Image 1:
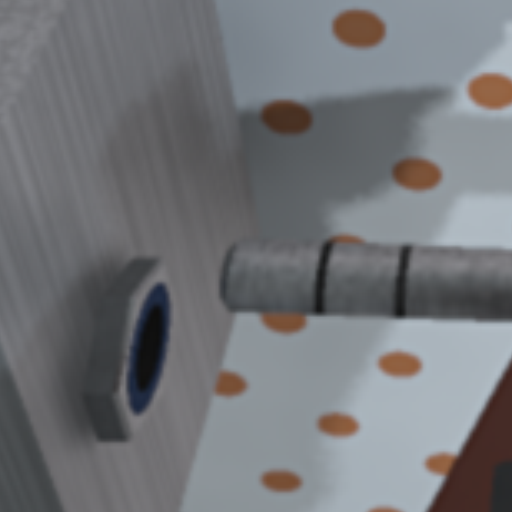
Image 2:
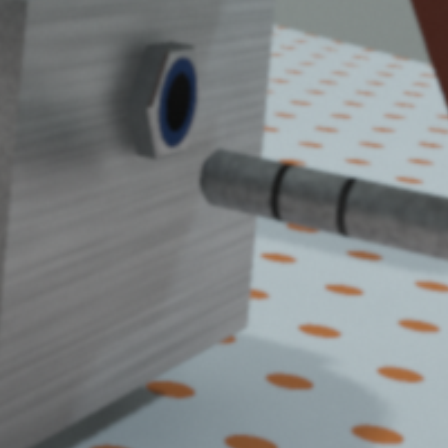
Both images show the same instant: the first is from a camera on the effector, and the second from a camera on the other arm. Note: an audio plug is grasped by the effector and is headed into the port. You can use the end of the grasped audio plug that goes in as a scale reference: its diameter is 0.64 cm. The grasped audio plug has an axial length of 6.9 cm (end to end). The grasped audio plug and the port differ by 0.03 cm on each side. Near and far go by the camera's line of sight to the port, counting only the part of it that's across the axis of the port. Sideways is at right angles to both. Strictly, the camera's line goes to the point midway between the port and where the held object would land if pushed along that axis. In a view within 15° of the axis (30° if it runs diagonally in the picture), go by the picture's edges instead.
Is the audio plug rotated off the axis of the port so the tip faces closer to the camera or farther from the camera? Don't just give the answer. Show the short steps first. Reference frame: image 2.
If it were straight, the audio plug would be seen about 68° from end-on
It's seen about 65° from end-on
Its back end leans 68 - 65 = 3° closer to the camera, so its tip points farther from the camera
=> Farther

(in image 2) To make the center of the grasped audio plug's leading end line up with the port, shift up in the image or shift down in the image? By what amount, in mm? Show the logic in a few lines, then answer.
Tip at [208, 175], port at [178, 102]
Gap along the axis ≈ 4.7 mm
Pushed straight in, it lands at [170, 167]
Its miss has a component of 65.6 px down in the image
Scale that way ≈ 8.82 px/mm
Offset = 65.6 / 8.82 = 7.4 mm
=> 7.4 mm up
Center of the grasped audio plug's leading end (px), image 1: [226, 274]
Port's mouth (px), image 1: [149, 347]
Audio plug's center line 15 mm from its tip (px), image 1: [383, 280]
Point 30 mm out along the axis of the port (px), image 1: [482, 350]
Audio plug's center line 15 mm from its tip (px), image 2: [334, 203]
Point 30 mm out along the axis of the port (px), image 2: [439, 150]
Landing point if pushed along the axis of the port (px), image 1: [176, 273]
